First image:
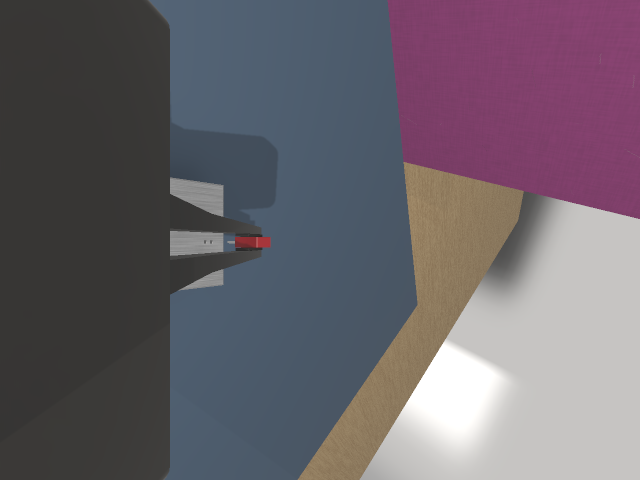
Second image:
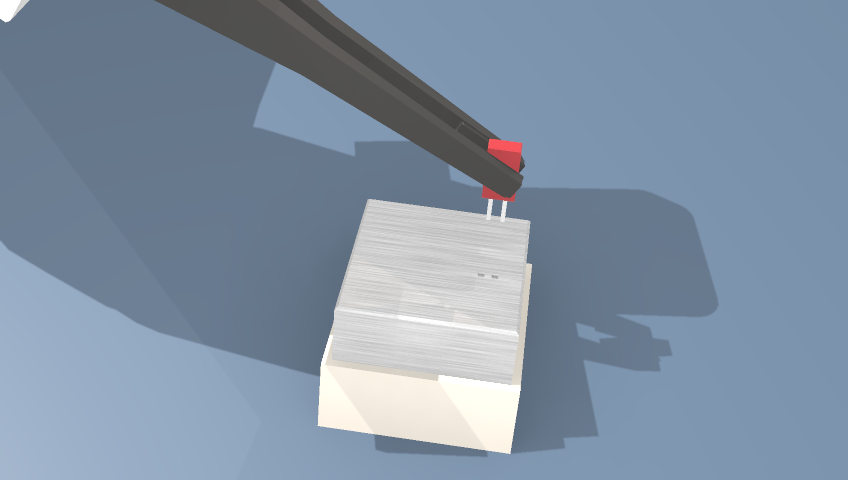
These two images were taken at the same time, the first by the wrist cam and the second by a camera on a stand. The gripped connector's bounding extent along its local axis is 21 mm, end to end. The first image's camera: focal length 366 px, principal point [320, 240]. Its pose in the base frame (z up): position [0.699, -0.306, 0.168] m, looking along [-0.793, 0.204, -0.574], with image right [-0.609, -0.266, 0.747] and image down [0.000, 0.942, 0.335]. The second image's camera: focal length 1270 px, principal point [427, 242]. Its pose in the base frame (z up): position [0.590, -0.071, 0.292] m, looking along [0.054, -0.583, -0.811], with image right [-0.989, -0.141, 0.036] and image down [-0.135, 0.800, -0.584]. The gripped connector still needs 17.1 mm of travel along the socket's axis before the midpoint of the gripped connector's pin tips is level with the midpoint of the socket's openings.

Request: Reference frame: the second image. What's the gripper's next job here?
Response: It's lined up and straight, so slide it straight in.
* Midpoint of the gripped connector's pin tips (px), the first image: [231, 242]
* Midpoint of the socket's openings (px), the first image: [208, 241]
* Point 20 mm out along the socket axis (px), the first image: [235, 242]
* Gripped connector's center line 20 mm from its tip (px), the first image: [261, 242]
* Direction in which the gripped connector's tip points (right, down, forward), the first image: [-0.79, 0.00, 0.61]
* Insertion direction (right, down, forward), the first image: [-0.79, 0.00, 0.61]
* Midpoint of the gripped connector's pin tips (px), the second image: [495, 219]
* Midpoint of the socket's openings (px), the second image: [488, 275]
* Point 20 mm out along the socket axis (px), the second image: [496, 210]
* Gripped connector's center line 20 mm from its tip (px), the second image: [504, 150]
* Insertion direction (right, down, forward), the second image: [-0.08, 0.82, 0.57]
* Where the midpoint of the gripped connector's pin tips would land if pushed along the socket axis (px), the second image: [487, 275]
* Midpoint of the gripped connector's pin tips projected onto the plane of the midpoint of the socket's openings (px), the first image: [208, 241]
